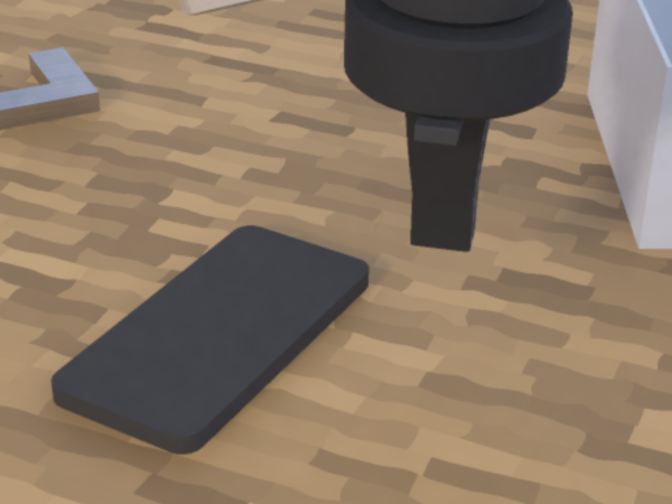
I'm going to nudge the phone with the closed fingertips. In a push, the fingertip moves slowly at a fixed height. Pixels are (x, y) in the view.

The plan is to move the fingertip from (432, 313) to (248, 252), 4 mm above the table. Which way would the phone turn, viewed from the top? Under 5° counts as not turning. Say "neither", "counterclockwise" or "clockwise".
counterclockwise
